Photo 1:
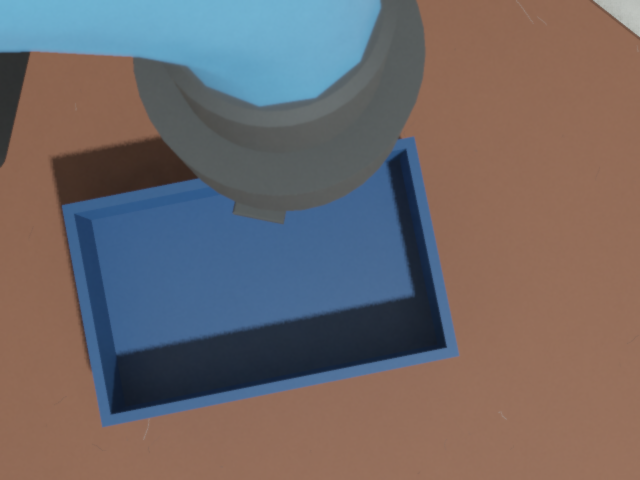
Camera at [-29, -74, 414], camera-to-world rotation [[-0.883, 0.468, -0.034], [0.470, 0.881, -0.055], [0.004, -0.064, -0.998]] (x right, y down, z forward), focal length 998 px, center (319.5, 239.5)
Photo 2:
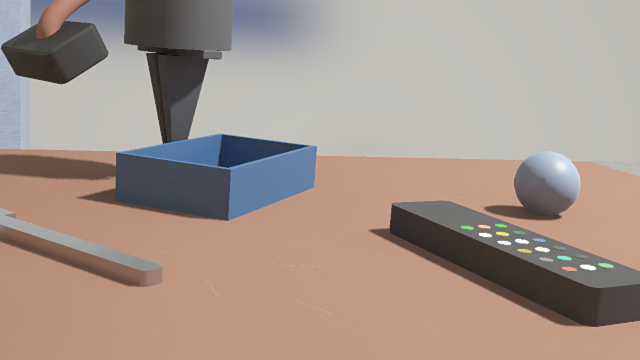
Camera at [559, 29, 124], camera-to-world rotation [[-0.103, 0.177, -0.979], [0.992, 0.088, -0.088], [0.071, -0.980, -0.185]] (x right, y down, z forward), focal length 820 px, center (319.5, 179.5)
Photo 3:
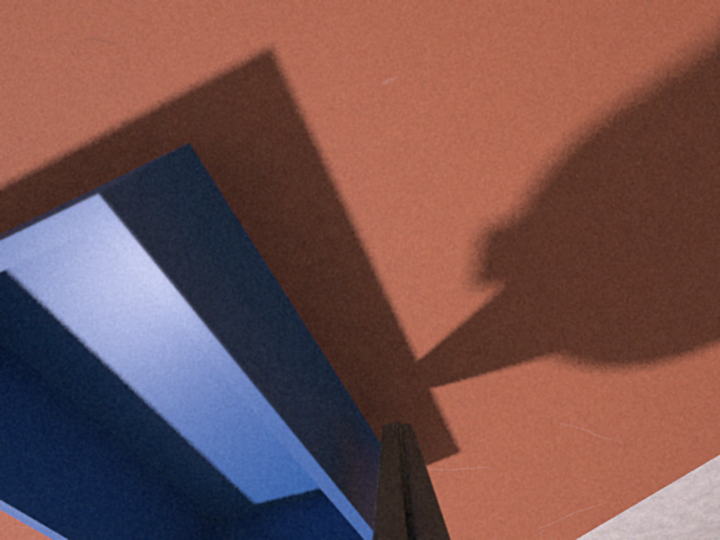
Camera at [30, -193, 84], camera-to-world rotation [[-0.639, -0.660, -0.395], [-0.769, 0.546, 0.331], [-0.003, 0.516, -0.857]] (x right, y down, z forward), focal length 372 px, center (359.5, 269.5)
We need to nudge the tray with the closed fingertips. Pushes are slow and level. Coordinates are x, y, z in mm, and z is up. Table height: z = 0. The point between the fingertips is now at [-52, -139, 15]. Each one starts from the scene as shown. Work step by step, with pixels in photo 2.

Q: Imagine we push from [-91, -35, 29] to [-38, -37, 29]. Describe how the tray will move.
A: Center of mass: [223, 178]
Path: [315, 146] to [305, 156]
Looking along the push, its line passes 54 mm left of the center of mass.
Pushing on the left turns it clockwise.
Answer: It slides, and turns clockwise by about 15° (seen from above).

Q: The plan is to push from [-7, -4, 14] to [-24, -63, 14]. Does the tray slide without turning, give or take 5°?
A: Center of mass: [223, 178]
Path: [343, 187] to [265, 175]
Looking along the push, its line passes 18 mm right of the center of mass.
Pushing on the right turns it counterclockwise.
Answer: No.

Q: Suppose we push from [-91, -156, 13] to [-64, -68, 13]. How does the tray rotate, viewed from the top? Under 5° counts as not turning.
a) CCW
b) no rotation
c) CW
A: Center of mass: [223, 178]
Path: [167, 152] to [267, 167]
Looking along the push, its line passes 55 mm left of the center of mass.
Pushing on the left turns it clockwise.
Answer: c

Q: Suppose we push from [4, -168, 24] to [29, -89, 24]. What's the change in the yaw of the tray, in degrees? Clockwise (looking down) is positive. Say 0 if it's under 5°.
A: Center of mass: [223, 178]
Path: [112, 156] to [214, 172]
Looking along the push, its line passes 40 mm right of the center of mass.
Pushing on the right turns it counterclockwise.
Answer: -36
